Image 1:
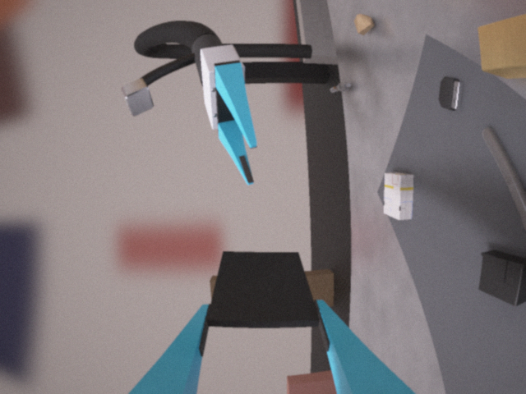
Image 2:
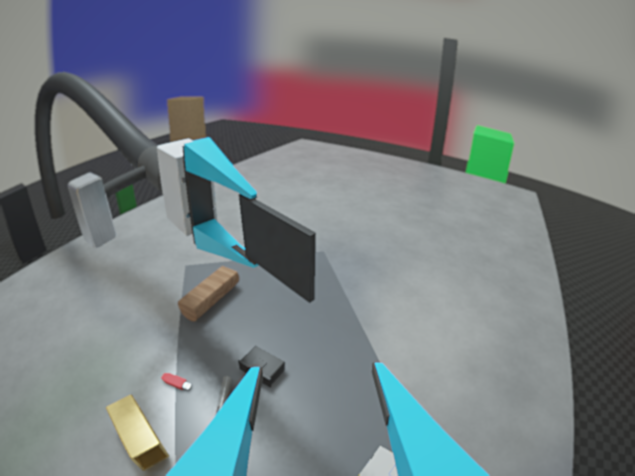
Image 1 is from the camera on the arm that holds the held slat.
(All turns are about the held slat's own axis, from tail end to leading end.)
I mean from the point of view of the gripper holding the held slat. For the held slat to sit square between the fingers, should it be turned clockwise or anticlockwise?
Anticlockwise

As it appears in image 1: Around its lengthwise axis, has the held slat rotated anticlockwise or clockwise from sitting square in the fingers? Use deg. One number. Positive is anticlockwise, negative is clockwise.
-3

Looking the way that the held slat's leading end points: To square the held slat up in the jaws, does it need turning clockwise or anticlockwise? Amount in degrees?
3 deg anticlockwise

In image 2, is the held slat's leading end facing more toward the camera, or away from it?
Toward
